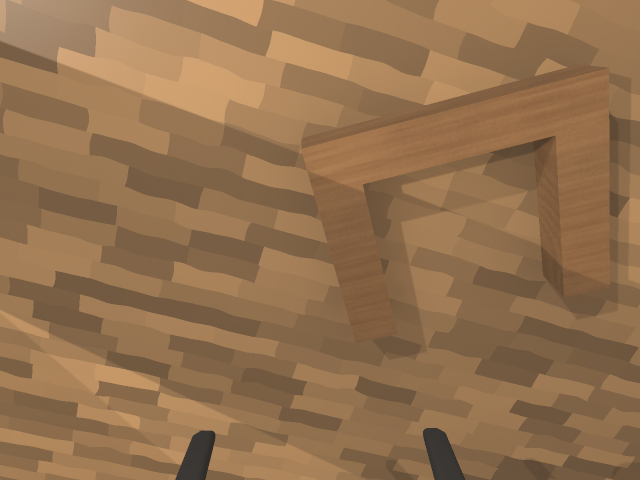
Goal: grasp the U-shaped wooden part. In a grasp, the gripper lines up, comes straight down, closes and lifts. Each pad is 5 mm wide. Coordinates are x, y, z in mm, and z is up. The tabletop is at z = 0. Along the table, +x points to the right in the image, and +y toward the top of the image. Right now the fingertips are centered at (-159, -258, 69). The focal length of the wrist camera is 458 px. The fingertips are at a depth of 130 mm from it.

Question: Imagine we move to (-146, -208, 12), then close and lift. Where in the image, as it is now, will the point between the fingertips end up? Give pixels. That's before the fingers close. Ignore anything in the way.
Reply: (353, 201)

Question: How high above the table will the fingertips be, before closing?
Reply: 12 mm

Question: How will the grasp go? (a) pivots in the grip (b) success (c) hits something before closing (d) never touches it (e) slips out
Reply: b

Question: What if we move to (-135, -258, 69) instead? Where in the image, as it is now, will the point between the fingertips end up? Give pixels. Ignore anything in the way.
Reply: (402, 433)

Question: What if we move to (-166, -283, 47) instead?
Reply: (298, 439)
